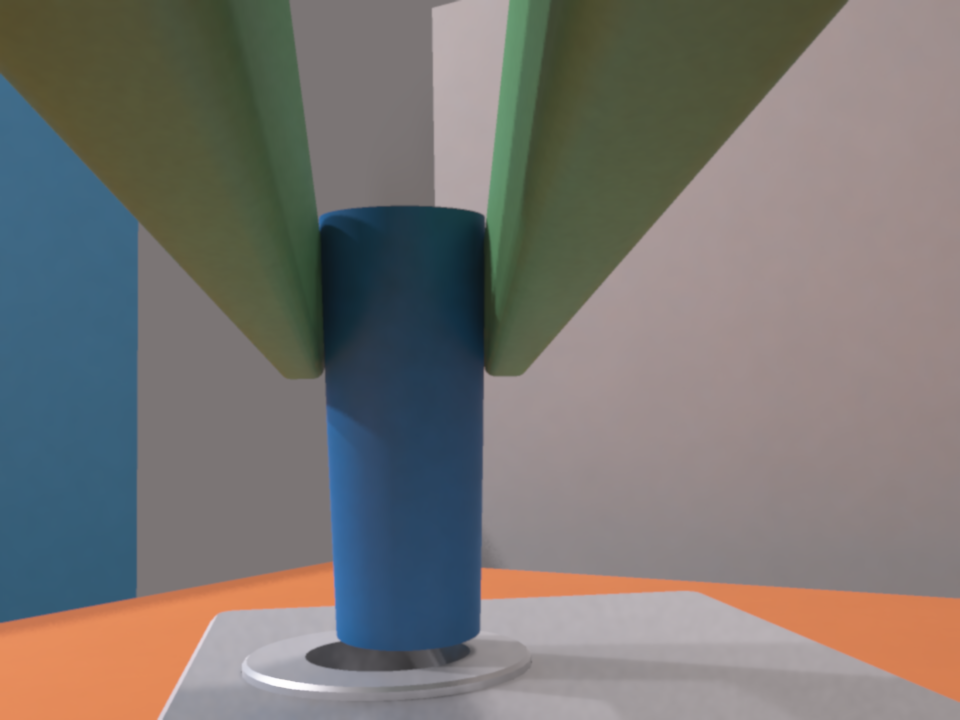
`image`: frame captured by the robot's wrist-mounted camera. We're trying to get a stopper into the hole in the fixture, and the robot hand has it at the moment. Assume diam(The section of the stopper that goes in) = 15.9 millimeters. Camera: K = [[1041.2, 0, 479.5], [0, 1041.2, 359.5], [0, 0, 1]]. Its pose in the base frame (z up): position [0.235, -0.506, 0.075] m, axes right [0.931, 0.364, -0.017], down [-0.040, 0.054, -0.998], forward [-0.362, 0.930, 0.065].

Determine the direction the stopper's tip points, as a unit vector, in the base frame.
[-0.02, 0.06, -1.00]
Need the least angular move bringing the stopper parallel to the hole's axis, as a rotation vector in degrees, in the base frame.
[-3, -1, 0]
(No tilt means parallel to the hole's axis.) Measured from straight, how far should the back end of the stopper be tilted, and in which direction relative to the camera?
3°, away from the camera
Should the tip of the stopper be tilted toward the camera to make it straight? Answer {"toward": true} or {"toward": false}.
{"toward": true}
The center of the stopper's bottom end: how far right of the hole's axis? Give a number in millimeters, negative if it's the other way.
2
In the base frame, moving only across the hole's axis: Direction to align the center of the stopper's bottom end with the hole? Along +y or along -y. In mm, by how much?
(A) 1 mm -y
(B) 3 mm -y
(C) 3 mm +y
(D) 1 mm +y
A
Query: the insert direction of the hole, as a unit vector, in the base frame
[0.00, 0.00, -1.00]
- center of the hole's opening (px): (388, 652)
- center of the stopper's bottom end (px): (408, 631)
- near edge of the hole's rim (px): (387, 671)
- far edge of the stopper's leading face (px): (407, 614)
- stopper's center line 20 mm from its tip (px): (405, 434)
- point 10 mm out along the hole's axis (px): (387, 552)
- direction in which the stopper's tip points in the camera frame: [0.02, 1.00, -0.01]
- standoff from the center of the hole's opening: 2 mm
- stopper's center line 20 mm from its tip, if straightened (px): (406, 434)
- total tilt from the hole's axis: 3°
